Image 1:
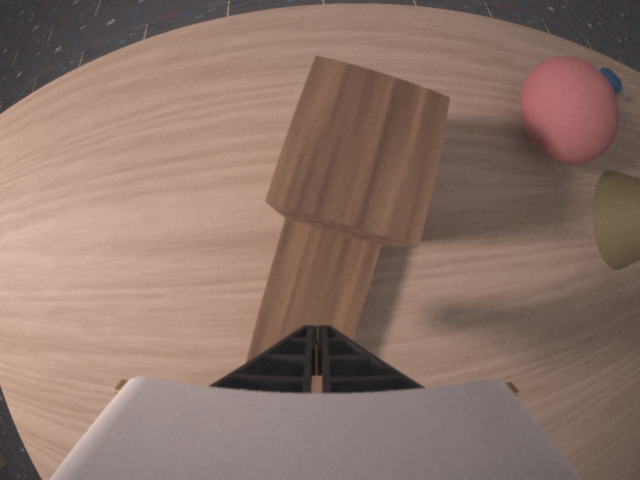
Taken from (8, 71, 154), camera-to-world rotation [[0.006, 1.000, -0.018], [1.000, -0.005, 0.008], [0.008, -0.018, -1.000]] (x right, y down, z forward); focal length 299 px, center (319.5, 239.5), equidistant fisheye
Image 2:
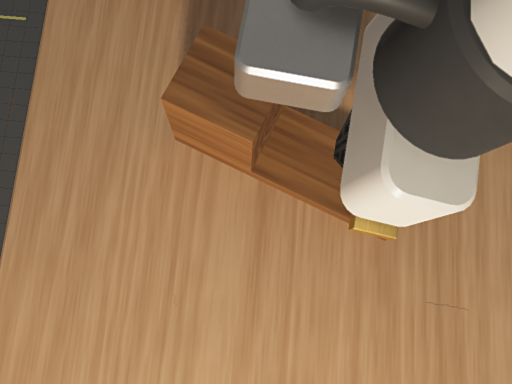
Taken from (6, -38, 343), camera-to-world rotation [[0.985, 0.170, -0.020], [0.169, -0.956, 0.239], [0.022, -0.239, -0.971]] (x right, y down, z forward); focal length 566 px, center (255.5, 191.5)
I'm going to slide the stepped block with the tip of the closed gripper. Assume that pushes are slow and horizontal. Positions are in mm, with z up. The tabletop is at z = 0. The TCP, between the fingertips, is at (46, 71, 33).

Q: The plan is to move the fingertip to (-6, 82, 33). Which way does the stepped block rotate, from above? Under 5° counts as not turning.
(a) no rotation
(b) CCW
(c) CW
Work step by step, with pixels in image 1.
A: The push goes from (317, 338) to (343, 210).
In image 1, it goes mostly up.
The center of mass is at (342, 206).
The push's line passes through the center of mass.
Pushing up, through the center of mass, slides it with almost no turn.
Answer: a

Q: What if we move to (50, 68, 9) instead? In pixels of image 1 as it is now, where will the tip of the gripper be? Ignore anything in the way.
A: (310, 330)

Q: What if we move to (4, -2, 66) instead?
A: (109, 236)
